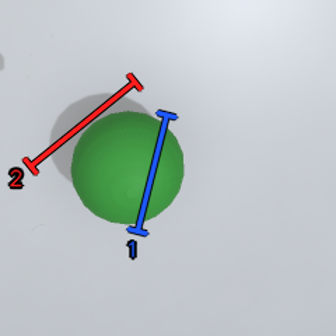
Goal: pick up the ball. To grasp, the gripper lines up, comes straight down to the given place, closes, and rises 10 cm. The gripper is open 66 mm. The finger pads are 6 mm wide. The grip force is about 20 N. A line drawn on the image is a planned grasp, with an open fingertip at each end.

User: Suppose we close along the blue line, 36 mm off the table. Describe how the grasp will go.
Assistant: It's held firmly, and lifts cleanly.
